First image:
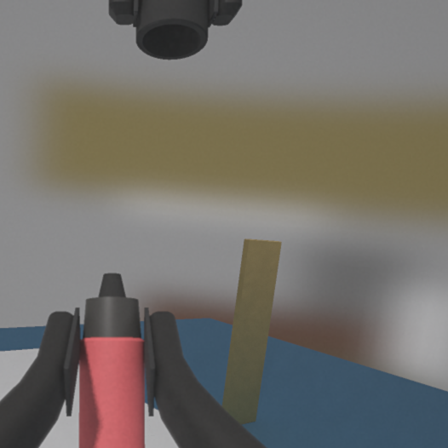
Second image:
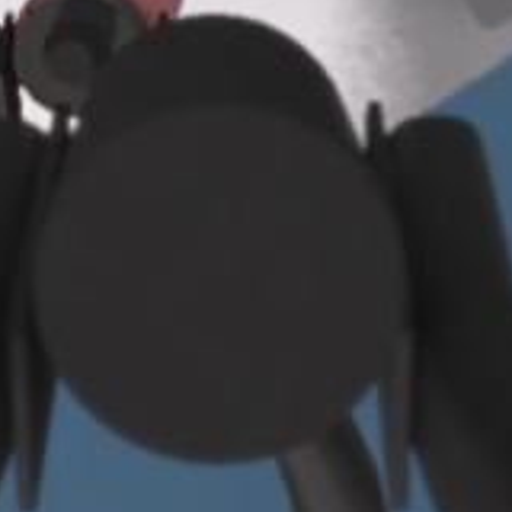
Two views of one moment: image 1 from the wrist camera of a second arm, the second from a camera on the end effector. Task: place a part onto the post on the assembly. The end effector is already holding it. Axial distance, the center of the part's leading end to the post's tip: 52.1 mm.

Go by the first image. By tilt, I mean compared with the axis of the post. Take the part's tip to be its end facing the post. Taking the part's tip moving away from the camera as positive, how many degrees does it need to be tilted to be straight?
-2°
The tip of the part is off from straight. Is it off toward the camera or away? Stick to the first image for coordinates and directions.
away
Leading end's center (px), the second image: (213, 149)
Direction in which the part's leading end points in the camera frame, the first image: [-0.03, 1.00, -0.06]
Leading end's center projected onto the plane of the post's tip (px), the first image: (173, 275)
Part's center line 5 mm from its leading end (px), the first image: (172, 19)
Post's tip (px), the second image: (70, 63)
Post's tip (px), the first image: (112, 274)
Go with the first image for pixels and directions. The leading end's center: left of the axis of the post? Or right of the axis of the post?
Right
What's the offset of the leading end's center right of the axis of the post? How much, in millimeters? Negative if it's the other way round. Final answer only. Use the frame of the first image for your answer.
12.9
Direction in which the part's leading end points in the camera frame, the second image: [-0.02, -0.18, 0.98]
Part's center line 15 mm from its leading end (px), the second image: (216, 210)
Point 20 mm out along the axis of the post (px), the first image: (112, 181)
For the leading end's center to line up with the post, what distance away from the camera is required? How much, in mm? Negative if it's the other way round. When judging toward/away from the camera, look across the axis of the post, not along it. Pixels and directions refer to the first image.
-1.8
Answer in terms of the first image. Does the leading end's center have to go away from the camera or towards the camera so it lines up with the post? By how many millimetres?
1.8 mm towards
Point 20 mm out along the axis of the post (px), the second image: (45, 95)
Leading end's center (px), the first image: (171, 41)
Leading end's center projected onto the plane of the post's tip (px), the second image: (225, 48)
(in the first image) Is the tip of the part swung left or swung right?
It's swung left.
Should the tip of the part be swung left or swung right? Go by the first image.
It should be swung right.
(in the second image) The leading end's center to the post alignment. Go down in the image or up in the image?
Down
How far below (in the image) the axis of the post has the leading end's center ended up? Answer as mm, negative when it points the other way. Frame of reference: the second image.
-1.2
